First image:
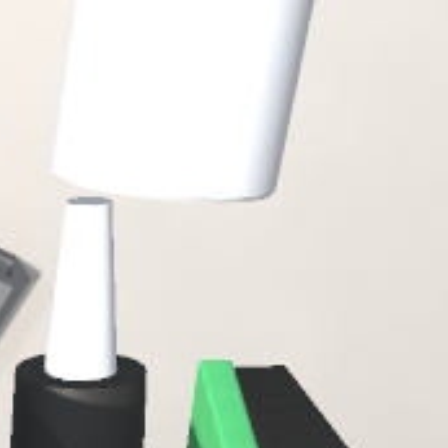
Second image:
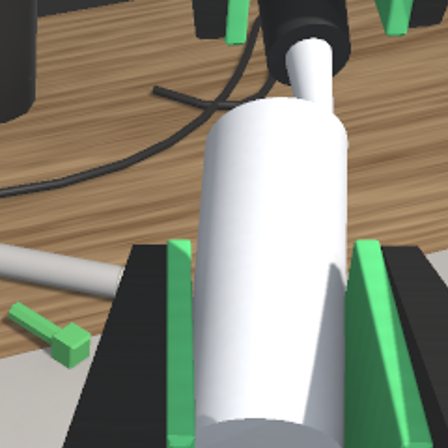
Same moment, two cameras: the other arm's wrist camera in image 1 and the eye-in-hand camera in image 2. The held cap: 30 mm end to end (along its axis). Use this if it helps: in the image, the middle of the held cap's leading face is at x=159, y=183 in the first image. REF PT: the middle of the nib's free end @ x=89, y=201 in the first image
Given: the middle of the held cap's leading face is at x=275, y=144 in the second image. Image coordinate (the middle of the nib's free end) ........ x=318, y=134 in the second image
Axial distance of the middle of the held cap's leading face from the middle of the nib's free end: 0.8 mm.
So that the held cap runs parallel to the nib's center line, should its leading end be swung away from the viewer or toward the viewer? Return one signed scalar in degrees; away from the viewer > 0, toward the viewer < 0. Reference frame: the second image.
1
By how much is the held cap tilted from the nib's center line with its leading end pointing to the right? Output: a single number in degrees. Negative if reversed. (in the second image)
6
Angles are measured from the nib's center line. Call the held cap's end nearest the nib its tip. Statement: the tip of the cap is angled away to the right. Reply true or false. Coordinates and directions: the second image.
true
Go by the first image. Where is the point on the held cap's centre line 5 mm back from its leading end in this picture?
x=176, y=86
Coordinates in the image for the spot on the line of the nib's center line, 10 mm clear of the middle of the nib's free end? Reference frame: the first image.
x=99, y=4
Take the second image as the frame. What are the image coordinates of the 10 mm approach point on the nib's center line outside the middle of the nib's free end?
x=330, y=225
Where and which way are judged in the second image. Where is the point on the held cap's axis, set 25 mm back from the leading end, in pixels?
x=263, y=396
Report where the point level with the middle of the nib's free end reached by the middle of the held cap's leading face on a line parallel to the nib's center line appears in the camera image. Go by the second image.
x=274, y=137
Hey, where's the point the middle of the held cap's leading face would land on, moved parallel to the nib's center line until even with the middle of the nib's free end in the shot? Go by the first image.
x=158, y=198
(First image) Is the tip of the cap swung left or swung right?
It's swung left.
